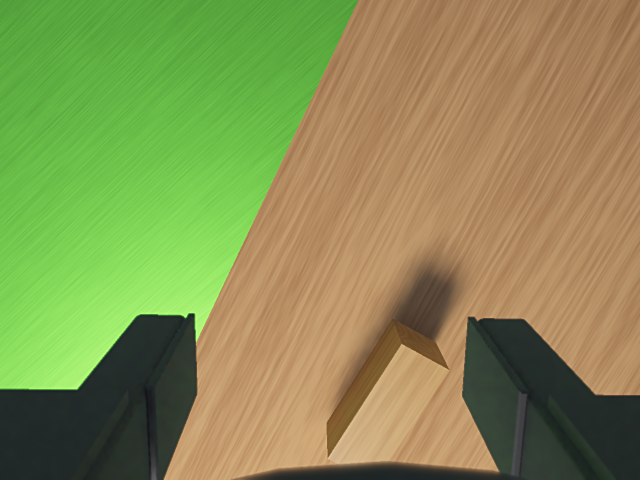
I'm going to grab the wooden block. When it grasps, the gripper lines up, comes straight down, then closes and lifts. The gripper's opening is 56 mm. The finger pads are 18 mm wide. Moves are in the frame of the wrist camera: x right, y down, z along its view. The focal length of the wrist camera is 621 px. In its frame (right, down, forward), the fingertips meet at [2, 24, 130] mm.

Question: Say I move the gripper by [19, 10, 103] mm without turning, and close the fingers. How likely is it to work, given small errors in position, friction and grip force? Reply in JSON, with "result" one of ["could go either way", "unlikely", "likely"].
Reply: {"result": "could go either way"}

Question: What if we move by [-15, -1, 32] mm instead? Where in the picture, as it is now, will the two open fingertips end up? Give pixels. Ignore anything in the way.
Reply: [165, 325] and [380, 328]

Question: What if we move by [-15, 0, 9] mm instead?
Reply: [138, 346] and [388, 348]

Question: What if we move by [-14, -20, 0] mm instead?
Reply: [128, 255] and [396, 259]
